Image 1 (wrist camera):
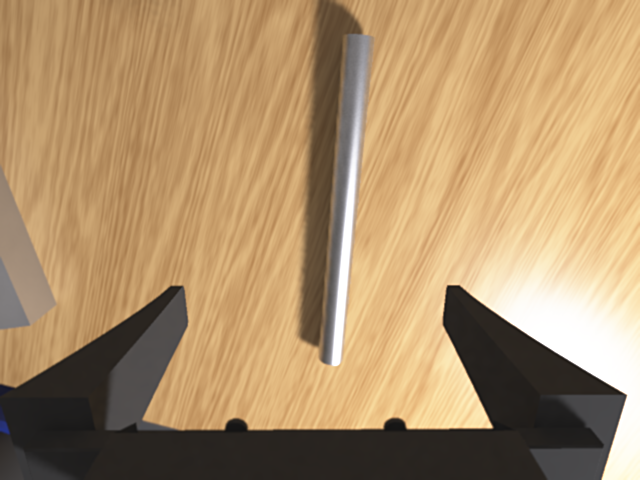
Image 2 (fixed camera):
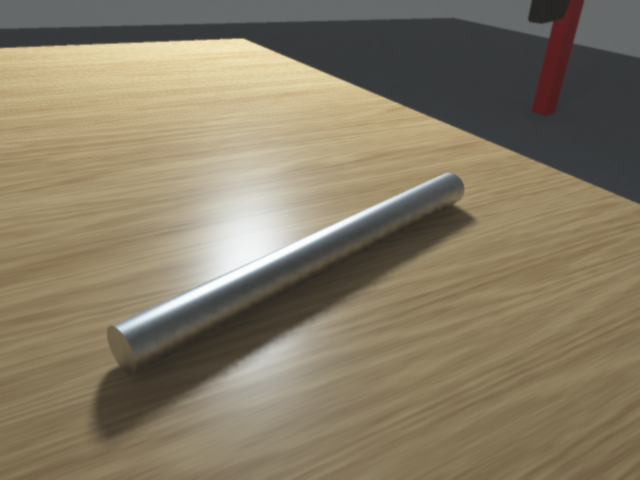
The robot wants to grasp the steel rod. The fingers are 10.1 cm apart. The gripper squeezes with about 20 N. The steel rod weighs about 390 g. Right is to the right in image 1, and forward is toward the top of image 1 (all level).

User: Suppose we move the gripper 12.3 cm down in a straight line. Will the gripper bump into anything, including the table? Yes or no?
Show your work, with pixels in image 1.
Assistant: Path of the gripper's tip: (315, 304) to (315, 217)
Height above the table: 11.4 cm to -0.9 cm
After 11.4 cm, a finger hits the table at (397, 231).
Answer: Yes
